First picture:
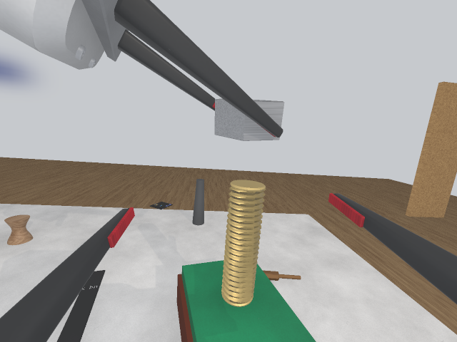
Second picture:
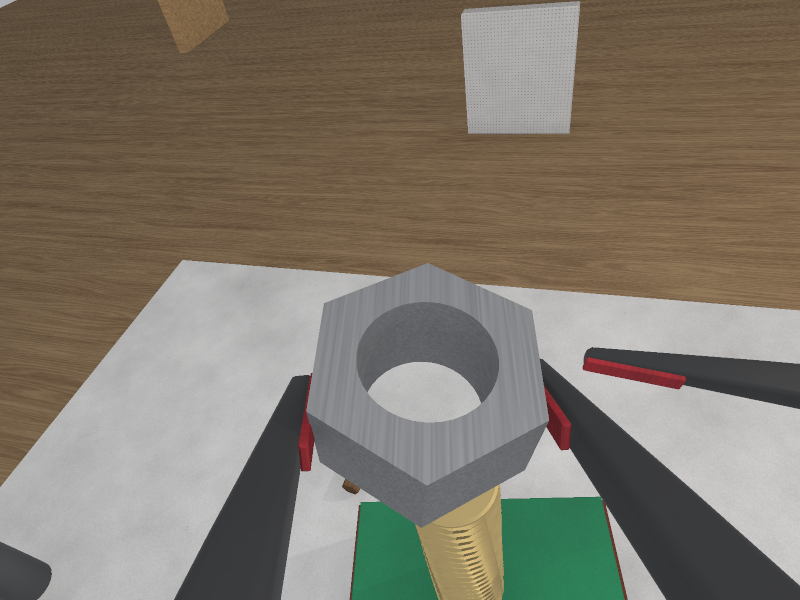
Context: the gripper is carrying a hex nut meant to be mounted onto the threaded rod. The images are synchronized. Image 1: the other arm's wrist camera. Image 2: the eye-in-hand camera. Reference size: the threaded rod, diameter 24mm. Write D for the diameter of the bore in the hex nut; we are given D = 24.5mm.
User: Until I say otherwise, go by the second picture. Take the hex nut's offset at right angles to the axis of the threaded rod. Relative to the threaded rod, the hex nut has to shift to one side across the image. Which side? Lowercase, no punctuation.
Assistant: right
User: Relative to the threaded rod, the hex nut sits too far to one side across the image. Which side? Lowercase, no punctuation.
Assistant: left
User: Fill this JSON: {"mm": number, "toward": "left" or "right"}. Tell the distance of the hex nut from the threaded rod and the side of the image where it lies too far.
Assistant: {"mm": 3.4, "toward": "left"}
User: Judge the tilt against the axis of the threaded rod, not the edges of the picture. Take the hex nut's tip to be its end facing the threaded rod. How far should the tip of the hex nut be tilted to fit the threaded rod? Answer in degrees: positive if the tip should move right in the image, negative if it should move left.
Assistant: +8°
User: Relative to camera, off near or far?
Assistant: Near
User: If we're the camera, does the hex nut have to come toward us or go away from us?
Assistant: away from us
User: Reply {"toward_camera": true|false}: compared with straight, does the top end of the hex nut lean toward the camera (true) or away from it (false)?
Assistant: {"toward_camera": true}
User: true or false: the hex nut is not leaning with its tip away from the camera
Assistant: false
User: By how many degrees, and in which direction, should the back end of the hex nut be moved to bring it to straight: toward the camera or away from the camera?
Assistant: 7°, away from the camera
